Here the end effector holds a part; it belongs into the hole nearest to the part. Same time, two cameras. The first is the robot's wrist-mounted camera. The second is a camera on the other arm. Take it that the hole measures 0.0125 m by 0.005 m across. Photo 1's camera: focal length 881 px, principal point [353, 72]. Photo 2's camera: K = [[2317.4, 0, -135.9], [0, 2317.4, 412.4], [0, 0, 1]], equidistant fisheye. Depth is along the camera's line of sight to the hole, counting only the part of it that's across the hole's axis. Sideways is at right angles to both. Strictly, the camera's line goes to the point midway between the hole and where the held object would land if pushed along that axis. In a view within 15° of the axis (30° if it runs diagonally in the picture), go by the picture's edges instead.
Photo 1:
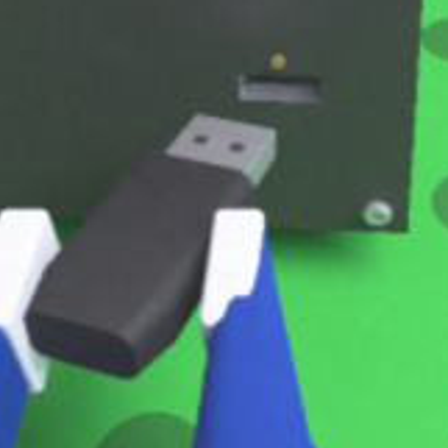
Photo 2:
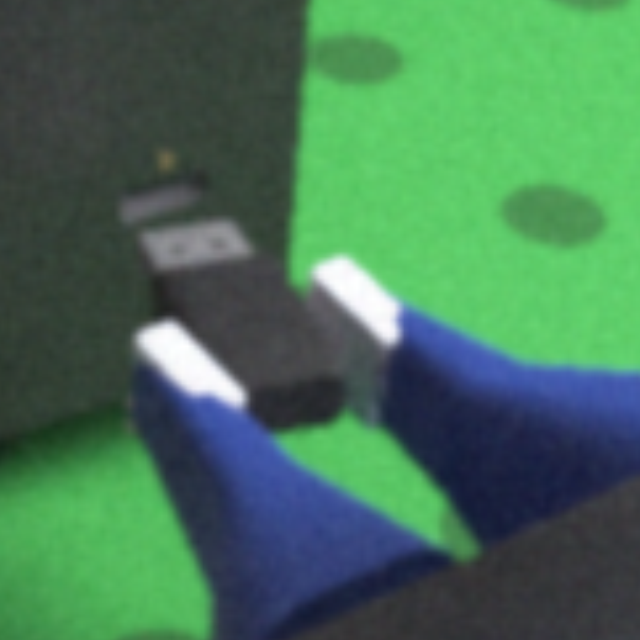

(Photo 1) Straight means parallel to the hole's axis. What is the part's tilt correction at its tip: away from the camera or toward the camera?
The tip needs 5° toward the camera.
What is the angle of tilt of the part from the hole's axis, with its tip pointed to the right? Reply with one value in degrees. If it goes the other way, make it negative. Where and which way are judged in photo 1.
15
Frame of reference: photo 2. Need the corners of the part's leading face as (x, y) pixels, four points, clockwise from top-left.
[137, 234], [230, 219], [230, 251], [138, 266]
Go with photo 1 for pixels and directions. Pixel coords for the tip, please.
[236, 134]
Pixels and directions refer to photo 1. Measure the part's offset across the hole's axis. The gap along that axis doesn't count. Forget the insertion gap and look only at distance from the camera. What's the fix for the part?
Move it away from the camera.
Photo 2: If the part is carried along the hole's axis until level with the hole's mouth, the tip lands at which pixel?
[134, 191]
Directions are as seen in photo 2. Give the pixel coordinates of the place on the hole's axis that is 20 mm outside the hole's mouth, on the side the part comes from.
[244, 277]
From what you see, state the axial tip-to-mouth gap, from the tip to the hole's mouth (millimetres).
12.6 mm
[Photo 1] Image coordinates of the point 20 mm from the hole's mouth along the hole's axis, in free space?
[260, 183]
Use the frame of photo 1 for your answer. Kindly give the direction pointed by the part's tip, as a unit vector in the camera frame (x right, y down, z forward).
[0.29, -0.48, 0.82]
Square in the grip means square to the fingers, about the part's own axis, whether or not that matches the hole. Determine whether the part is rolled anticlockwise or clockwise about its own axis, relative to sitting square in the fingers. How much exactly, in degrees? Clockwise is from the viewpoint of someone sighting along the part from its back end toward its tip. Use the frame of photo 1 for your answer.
clockwise, 2 degrees
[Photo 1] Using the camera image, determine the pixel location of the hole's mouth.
[279, 88]
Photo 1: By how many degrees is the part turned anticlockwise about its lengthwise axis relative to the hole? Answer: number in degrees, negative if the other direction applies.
0
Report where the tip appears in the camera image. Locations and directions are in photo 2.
[184, 242]
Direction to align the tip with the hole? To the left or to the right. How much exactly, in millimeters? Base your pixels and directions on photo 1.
right, 4.7 mm
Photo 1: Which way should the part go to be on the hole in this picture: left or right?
right
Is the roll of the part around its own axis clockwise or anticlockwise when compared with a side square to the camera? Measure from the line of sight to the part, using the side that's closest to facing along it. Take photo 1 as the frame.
anticlockwise
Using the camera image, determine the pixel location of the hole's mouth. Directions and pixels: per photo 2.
[163, 194]
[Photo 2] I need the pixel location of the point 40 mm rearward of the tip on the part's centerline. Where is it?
[289, 407]
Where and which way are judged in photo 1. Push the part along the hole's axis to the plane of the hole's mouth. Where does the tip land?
[250, 77]
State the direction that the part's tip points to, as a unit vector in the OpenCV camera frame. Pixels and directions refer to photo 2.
[-0.17, -0.51, 0.84]
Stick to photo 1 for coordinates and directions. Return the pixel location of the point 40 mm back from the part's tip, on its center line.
[80, 344]
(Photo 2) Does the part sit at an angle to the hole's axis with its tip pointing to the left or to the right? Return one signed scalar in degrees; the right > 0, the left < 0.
6
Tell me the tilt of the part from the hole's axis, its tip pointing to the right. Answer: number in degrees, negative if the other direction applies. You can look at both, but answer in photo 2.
6
